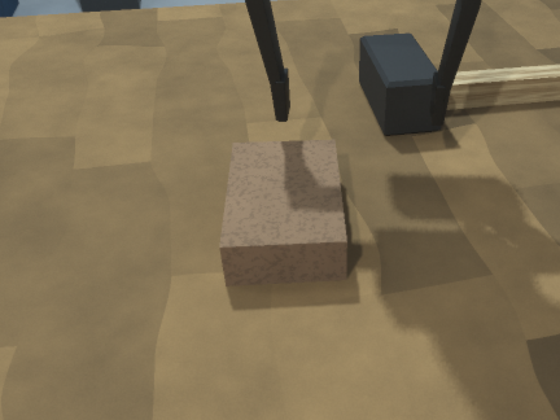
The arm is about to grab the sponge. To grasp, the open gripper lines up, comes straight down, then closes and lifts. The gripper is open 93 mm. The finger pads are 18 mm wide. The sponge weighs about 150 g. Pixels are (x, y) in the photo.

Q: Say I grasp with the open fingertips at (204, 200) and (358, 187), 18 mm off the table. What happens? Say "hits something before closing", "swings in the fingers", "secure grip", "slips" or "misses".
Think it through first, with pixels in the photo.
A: Way in: clear.
The fingers overlap it by 10 mm from their tips.
Width at the pads: 67 mm
Once gripped, the pads press on it head-on.
Weight: about 150 g
Center of mass: (285, 206), 8 mm horizontally from the middle of where it's gripped
The pads can hold that.
Answer: secure grip
